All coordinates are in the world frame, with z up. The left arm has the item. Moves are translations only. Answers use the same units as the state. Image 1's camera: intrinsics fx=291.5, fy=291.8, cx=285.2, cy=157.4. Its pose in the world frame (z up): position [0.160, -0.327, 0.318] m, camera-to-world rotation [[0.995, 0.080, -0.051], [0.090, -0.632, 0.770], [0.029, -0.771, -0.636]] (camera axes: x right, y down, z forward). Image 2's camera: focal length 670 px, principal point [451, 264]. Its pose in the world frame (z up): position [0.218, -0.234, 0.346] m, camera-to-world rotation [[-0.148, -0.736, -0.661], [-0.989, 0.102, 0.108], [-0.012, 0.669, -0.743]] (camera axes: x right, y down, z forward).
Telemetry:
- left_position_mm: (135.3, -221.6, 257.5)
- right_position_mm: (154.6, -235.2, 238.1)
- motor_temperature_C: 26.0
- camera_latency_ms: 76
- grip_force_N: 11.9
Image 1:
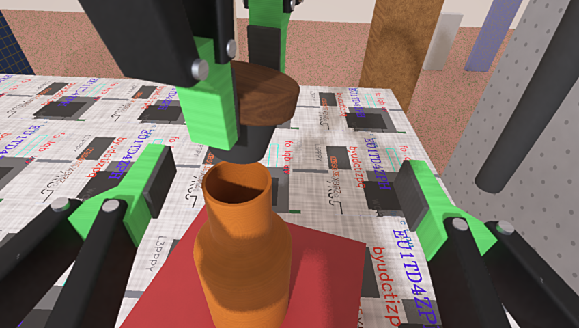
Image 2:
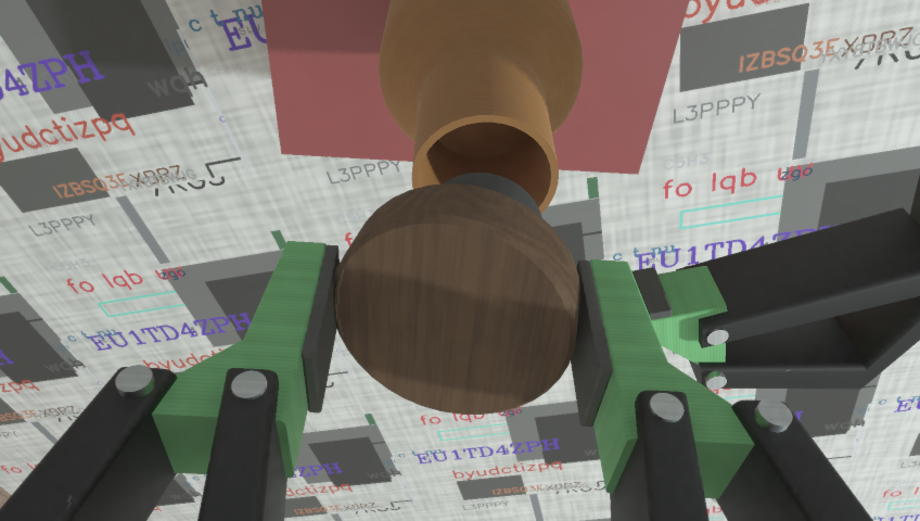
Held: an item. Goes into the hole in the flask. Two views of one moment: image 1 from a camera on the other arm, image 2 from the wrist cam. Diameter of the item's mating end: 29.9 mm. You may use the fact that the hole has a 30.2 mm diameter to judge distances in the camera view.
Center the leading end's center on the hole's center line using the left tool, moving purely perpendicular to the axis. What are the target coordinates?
(133.8, -222.2, 257.5)
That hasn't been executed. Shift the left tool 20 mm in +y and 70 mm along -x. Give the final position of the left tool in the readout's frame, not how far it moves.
(65.3, -201.6, 257.5)
